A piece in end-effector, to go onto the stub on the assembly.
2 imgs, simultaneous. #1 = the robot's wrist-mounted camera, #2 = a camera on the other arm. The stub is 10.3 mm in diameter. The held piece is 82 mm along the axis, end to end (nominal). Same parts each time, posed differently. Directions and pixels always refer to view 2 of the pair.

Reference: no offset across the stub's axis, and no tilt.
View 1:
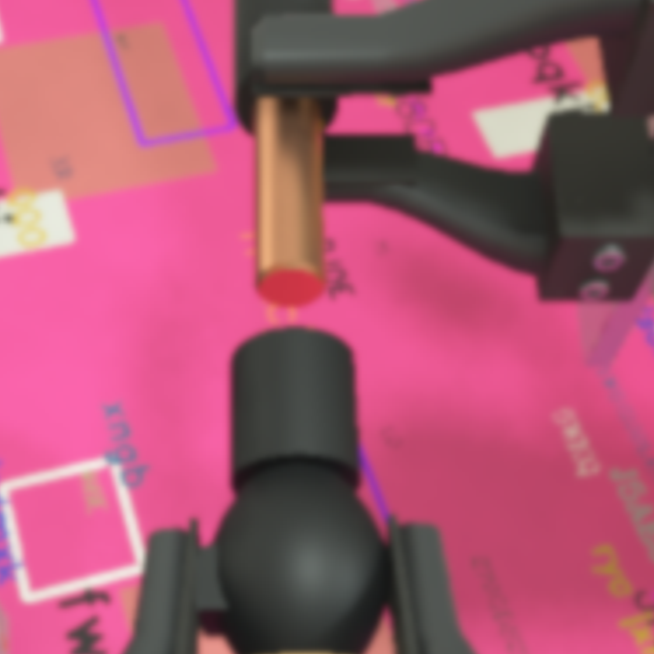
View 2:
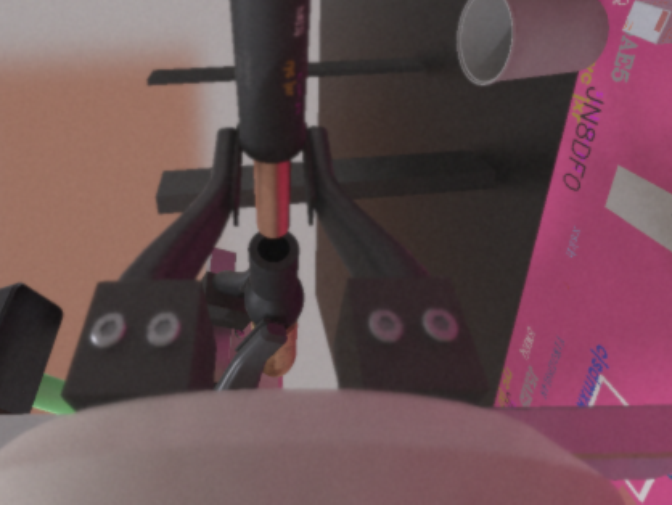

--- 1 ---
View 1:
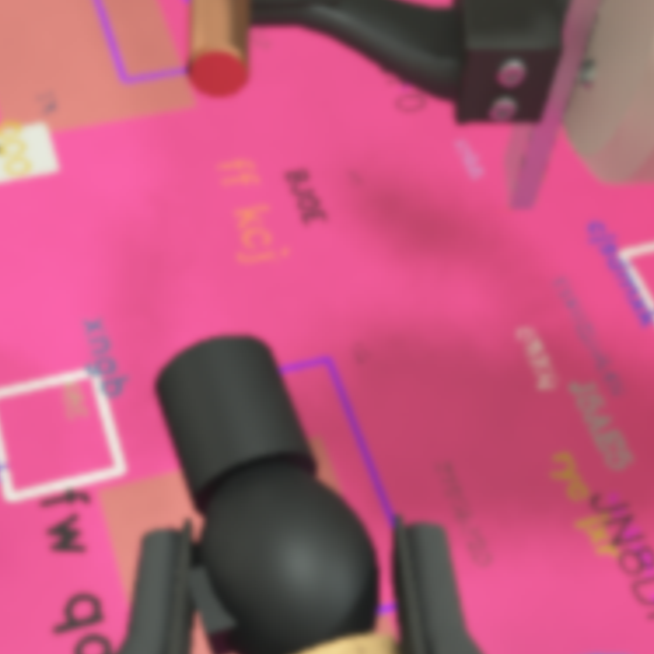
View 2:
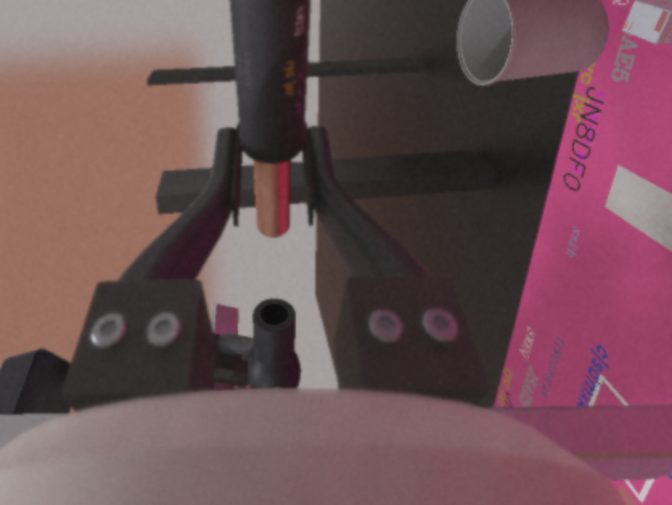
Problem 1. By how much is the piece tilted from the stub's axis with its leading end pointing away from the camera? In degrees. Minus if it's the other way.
18

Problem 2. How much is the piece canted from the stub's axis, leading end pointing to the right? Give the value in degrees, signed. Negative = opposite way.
1

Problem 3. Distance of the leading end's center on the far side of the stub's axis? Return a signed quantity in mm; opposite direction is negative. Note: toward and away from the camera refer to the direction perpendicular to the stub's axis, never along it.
0
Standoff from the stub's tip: 56 mm

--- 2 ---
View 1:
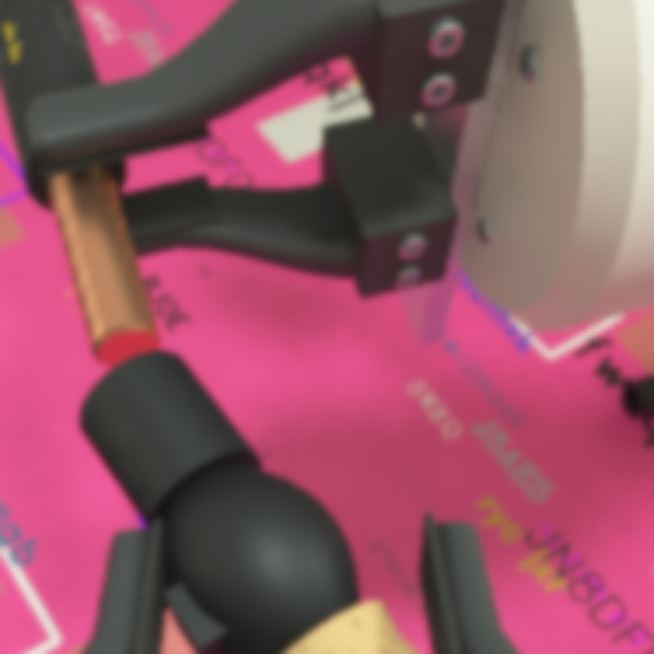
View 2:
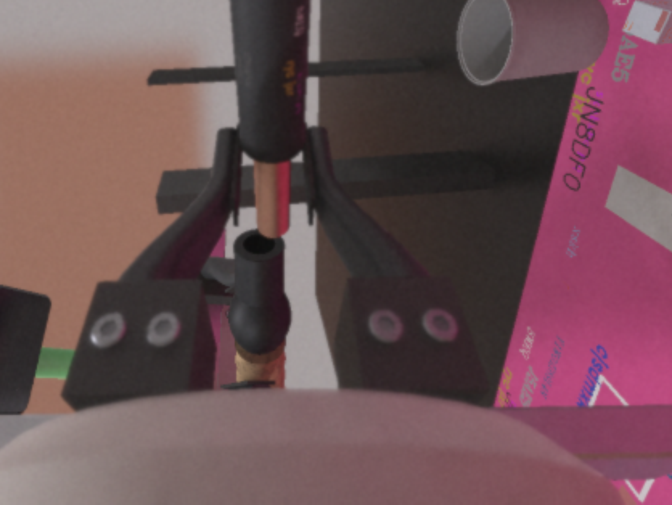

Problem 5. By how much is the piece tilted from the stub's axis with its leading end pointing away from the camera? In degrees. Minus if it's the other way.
17

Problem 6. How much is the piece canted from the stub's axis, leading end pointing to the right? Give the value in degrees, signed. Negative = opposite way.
1

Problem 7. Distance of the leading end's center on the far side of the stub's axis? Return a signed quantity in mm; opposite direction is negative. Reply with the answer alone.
1
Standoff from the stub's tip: 11 mm

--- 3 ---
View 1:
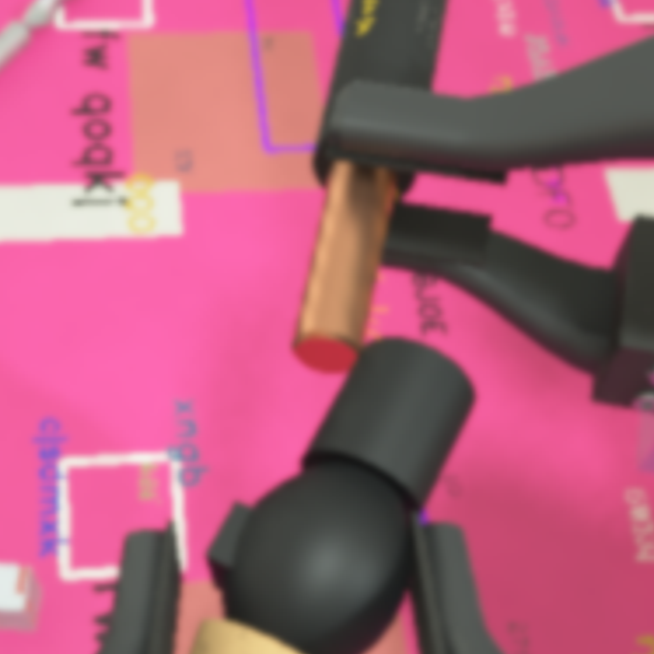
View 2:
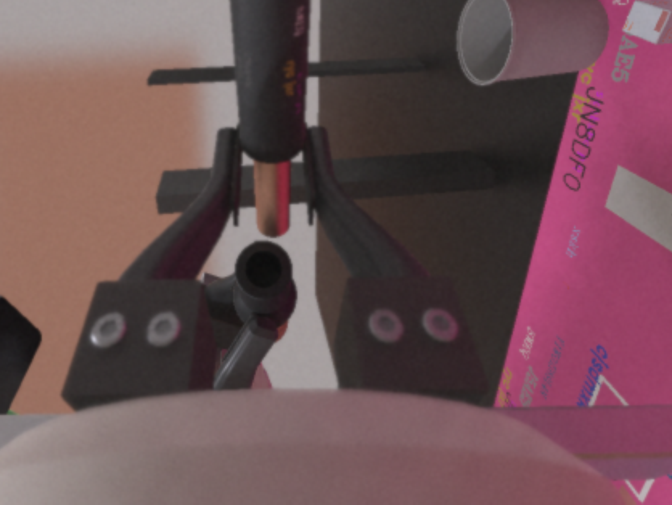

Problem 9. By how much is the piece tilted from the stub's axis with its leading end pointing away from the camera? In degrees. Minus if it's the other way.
-16

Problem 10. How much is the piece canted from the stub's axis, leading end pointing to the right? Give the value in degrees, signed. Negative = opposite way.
0

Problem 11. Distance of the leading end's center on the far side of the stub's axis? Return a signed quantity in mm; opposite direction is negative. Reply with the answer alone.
-13
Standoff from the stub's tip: 3 mm
